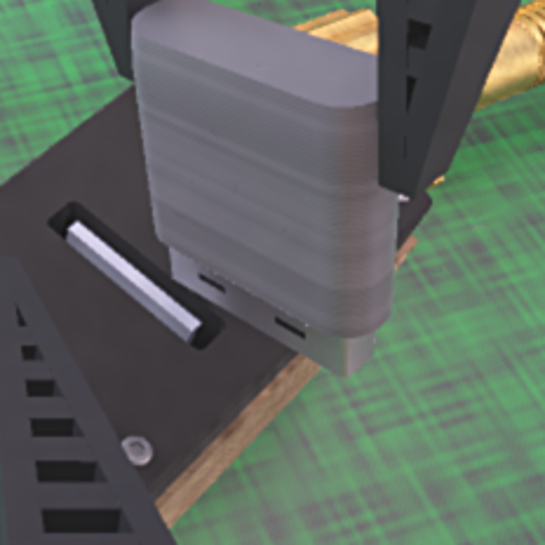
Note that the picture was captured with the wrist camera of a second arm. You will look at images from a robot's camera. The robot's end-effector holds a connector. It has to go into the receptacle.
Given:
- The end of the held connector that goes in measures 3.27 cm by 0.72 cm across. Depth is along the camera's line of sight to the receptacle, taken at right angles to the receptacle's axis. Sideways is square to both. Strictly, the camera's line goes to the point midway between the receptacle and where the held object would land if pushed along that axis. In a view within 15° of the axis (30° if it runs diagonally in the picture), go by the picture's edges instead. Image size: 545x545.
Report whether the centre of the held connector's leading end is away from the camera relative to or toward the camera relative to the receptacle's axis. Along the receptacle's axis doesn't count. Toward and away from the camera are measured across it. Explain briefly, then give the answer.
Leading end at (267, 312), receptacle at (133, 272)
Gap along the axis ≈ 7.3 mm
Pushed straight in, it lands at (252, 335)
Its miss has a component of 8.5 px toward the camera
Scale that way ≈ 5.25 px/mm
Offset = 8.5 / 5.25 = 1.6 mm
=> Toward
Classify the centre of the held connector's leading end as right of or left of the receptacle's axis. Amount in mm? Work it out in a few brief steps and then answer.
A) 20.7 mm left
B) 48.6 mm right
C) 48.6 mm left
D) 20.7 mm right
Leading end at (267, 312), receptacle at (133, 272)
Gap along the axis ≈ 7.3 mm
Pushed straight in, it lands at (252, 335)
Its miss has a component of 134.7 px right
Scale that way ≈ 6.52 px/mm
Offset = 134.7 / 6.52 = 20.7 mm
=> D
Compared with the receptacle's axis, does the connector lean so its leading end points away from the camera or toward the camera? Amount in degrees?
Toward, 7°
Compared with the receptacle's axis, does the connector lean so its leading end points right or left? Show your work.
Leading end at (267, 312)
30 mm back along its center line: (259, 151)
If it were straight, that would be at (338, 192)
The difference has a component of 88.5 px left
At about 8.13 px/mm, that's 88.5 / 8.13 = 10.9 mm
Its top leans asin(10.9 / 30) = 21° that way, so its leading end points right
=> Right
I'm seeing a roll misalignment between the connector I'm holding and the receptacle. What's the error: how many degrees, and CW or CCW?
5° CW
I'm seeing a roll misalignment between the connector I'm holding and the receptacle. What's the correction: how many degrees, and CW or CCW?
5° CCW
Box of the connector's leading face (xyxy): [169, 253, 378, 381]
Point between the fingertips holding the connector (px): (264, 117)
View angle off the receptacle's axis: 34°
